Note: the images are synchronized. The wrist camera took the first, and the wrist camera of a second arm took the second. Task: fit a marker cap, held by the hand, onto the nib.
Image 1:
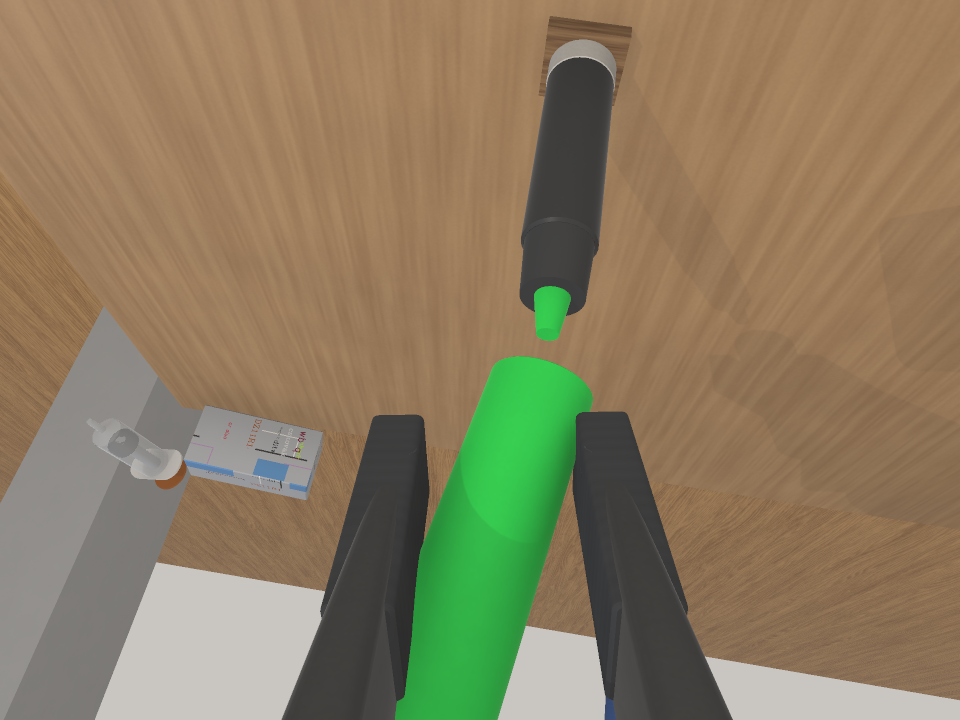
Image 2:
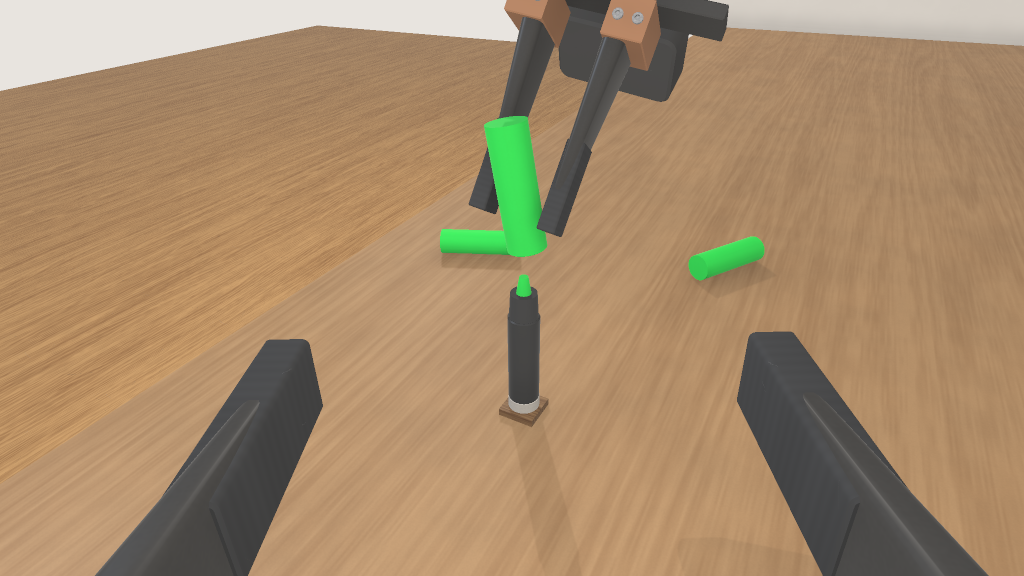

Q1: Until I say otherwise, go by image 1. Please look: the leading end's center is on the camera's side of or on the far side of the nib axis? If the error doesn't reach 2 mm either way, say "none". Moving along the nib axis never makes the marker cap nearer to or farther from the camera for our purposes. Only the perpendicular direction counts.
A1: camera's side
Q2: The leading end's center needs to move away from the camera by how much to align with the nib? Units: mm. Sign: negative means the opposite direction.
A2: 3.5
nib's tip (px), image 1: (547, 334)
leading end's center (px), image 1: (541, 386)
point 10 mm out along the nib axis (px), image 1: (541, 381)
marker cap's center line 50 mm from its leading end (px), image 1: (435, 691)
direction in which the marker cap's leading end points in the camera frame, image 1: [0.33, -0.81, 0.48]
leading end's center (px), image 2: (527, 248)
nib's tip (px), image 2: (523, 276)
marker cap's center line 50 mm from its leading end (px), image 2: (508, 136)
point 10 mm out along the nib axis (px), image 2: (523, 257)
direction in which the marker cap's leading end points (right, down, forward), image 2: [0.17, 0.88, 0.45]
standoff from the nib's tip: 12.8 mm
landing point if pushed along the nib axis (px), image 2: (527, 273)
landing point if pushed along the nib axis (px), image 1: (549, 324)
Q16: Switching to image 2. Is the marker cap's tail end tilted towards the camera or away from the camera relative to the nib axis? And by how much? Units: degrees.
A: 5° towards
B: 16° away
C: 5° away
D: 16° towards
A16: C
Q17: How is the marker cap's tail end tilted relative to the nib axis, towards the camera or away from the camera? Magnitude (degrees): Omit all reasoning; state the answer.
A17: away, 5°
